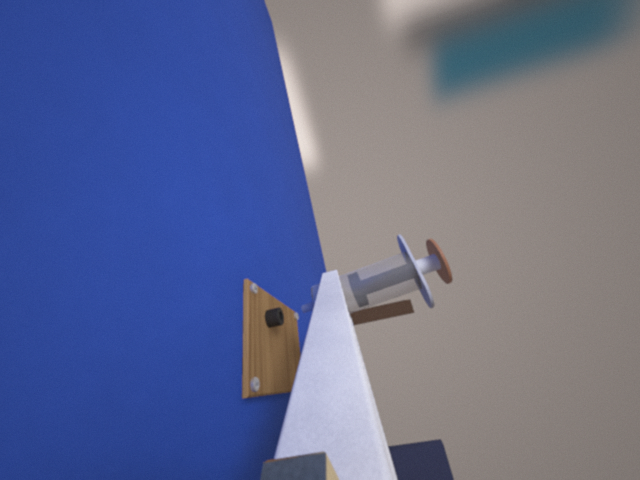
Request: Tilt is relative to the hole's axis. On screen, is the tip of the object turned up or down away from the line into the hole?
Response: down
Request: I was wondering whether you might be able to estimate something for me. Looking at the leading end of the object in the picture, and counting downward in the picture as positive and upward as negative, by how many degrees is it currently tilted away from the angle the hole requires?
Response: +7°
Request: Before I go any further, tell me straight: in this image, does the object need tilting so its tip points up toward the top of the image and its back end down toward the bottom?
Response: Yes
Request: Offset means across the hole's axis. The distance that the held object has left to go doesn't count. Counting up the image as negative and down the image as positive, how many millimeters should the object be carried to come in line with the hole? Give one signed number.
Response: +1.1 mm
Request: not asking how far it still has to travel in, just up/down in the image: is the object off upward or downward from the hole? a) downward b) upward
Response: b
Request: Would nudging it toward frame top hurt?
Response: Yes
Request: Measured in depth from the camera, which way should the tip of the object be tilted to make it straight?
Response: Toward the camera
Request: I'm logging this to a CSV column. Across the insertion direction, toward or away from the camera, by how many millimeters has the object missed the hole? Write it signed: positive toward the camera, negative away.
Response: 6.3
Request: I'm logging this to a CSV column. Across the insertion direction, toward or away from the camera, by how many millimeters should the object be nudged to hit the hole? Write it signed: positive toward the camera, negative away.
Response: -6.3
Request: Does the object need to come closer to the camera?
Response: No.
